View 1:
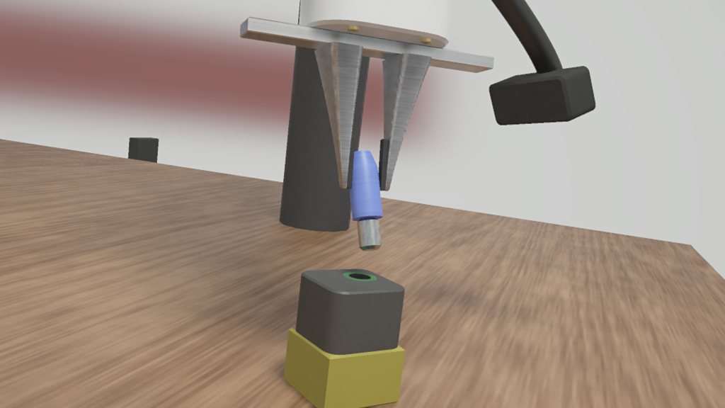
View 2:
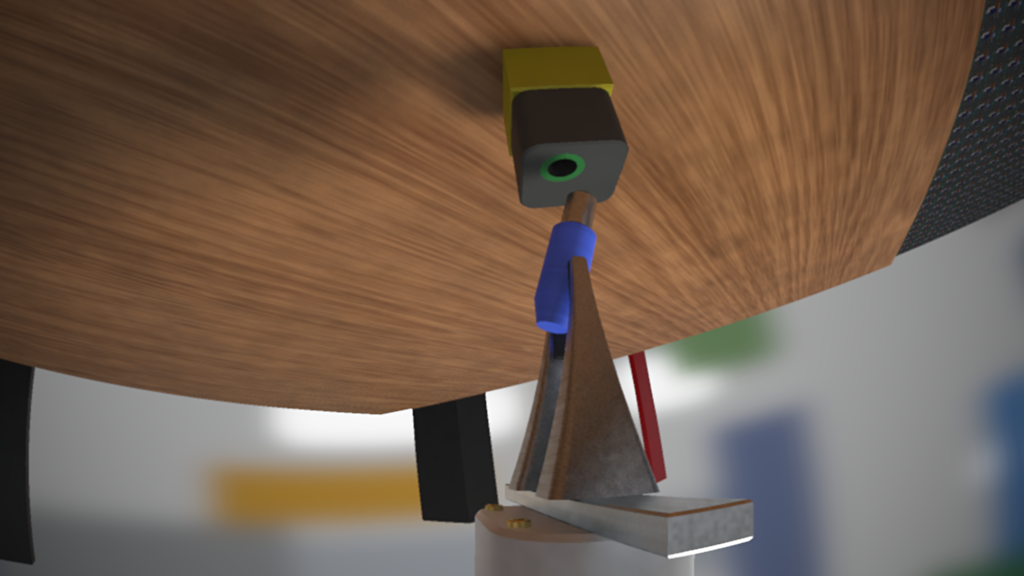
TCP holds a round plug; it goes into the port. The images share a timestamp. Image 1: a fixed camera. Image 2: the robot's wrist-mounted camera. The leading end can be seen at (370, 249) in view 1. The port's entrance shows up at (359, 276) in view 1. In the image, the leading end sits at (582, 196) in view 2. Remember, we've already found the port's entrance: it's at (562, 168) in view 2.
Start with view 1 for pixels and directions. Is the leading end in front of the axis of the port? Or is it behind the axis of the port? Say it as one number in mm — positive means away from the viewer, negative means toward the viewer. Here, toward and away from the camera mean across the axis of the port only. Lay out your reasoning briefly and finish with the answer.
View 1: leading end at (370, 249), port at (359, 276)
View 2: leading end at (582, 196), port at (562, 168)
Let g be the gap along the axis, d the offset away from view 1's camera, and s the offset to the right in view 1
s ≈ 3.4 mm
In view 1 it looks 12.0 mm out along the axis: 0.97 g + 0.24 d = 12.0
In view 2 it looks 4.2 mm across the axis (right is positive): -0.67 d + 0.75 s = 4.2
Solving: g = 13.0 mm, d = -2.5 mm
Final answer: -2.5
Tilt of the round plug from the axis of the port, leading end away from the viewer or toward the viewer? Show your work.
If it were straight, the round plug would be seen about 79° from end-on
It's seen about 97° from end-on
Its rear end leans 97 - 79 = 18° away from the viewer, so its leading end points toward the viewer
Final answer: toward
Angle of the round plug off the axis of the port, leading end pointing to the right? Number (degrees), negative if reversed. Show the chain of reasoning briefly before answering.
Leading end at (370, 249)
30 mm back along its center line: (364, 183)
If it were straight, that would be at (378, 181)
The difference has a component of 14.6 px to the left
At about 2.28 px/mm, that's 14.6 / 2.28 = 6.4 mm
Its rear end leans asin(6.4 / 30) = 12° that way, so its leading end points to the right
Final answer: 12
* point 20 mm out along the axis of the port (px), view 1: (364, 232)
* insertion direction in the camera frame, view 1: [-0.11, 0.99, 0.13]
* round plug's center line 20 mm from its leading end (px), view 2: (570, 251)
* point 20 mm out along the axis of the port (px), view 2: (574, 219)
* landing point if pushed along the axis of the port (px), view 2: (574, 164)
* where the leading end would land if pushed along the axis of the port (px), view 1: (367, 278)
